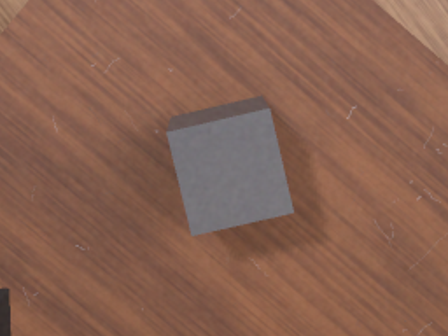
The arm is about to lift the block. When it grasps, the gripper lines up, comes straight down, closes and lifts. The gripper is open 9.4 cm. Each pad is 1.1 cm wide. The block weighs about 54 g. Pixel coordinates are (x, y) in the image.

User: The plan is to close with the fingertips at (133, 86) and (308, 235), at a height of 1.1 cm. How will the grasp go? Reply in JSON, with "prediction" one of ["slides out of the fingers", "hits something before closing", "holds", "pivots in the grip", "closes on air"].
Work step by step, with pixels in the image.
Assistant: Way in: clear.
The fingers overlap it by 2.7 cm from their tips.
Width at the pads: 5.1 cm
Once gripped, the pads press on it about 10° from head-on.
Weight: about 54 g
Center of mass: (228, 162), 0.3 cm horizontally from the middle of where it's gripped
The pads can hold that.
Answer: {"prediction": "holds"}
